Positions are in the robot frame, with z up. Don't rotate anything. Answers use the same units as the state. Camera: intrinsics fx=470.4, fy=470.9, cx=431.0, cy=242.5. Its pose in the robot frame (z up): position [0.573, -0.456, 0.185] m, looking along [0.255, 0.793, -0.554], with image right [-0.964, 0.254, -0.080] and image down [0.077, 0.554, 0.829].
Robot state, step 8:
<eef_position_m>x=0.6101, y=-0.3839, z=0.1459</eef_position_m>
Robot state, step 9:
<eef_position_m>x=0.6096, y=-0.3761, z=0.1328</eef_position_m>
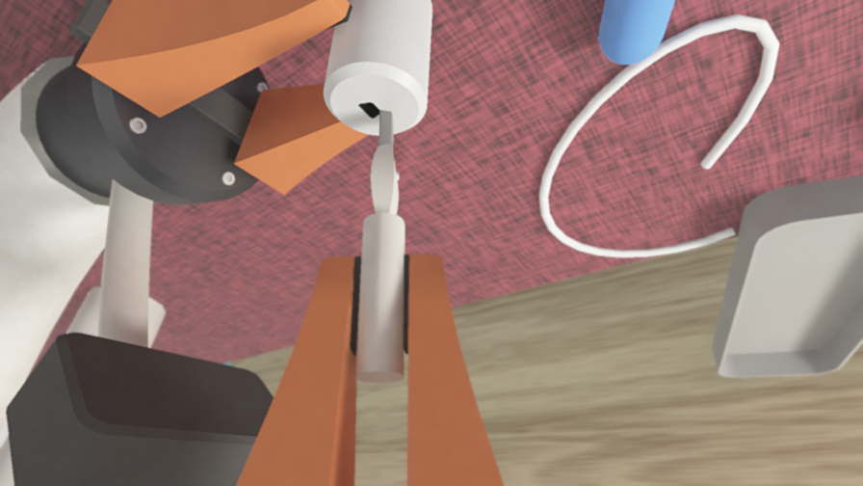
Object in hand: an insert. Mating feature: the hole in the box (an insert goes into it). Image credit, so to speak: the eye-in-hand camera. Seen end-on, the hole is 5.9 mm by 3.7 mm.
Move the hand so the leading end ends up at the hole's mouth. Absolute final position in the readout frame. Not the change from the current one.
x=0.6128, y=-0.3792, z=0.1330
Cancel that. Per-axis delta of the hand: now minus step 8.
x=-0.0005, y=0.0078, z=-0.0131
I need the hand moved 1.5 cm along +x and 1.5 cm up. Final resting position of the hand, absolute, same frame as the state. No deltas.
x=0.6246, y=-0.3761, z=0.1478
